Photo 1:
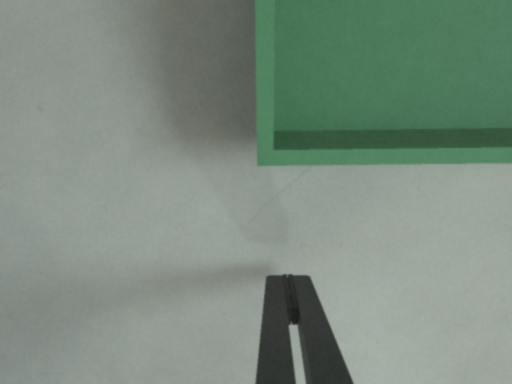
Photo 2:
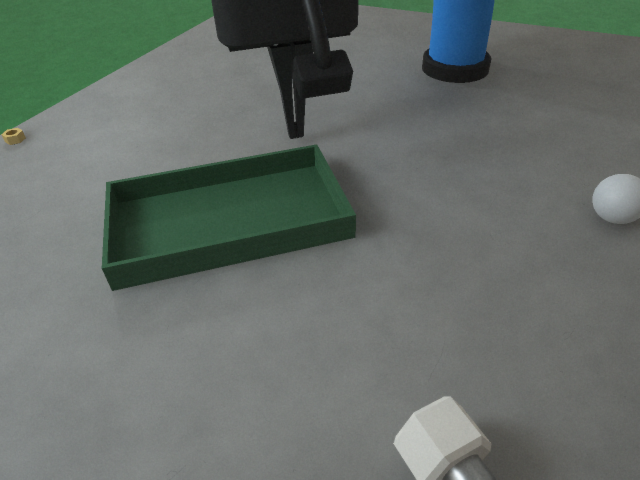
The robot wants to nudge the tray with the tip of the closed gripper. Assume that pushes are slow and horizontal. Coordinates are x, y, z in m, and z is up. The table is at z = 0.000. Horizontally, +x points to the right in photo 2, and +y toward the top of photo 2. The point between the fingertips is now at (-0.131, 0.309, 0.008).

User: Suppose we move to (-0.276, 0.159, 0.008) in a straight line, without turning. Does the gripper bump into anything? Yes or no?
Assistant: Yes
